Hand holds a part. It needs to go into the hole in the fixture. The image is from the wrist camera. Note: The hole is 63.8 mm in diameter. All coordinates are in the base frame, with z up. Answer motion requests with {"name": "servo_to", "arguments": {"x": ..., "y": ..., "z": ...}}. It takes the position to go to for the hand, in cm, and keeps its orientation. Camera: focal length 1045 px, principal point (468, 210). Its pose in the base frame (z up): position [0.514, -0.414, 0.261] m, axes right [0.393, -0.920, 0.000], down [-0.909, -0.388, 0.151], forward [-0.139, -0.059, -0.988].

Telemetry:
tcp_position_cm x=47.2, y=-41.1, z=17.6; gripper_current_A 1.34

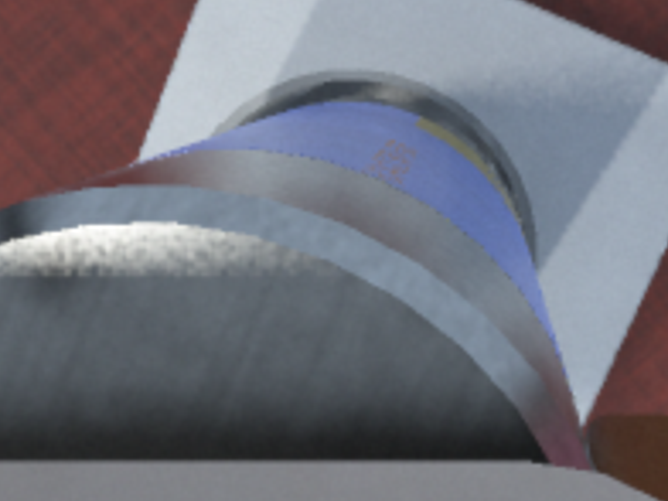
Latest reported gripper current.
1.34 A
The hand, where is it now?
x=47.2, y=-41.1, z=17.6
